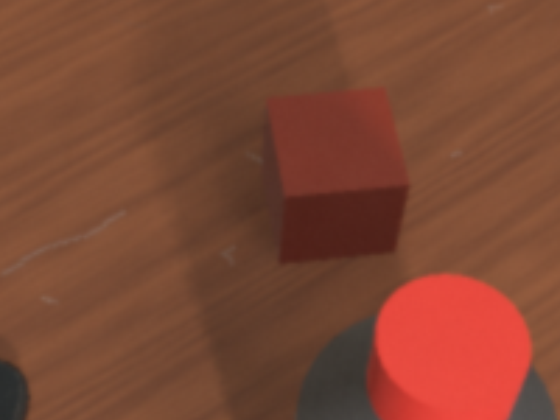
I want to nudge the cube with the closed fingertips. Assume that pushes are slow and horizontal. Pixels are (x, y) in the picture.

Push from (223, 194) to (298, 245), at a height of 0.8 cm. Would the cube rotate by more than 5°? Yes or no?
Yes
